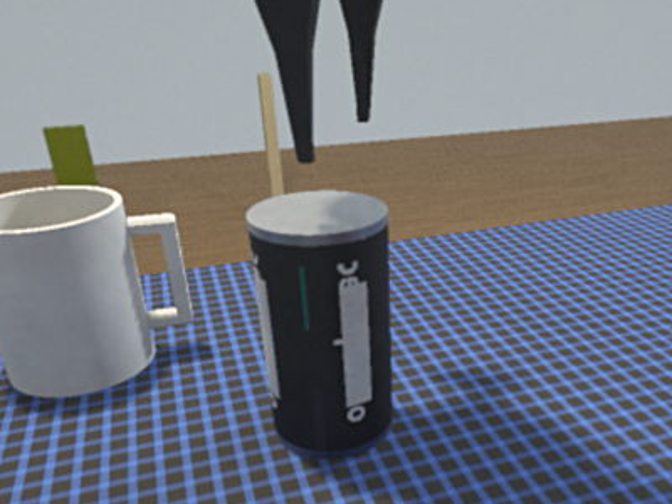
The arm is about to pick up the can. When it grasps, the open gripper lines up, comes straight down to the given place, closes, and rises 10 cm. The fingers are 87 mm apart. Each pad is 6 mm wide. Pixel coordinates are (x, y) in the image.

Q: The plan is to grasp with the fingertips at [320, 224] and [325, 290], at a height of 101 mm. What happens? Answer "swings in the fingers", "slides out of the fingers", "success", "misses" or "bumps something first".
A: success
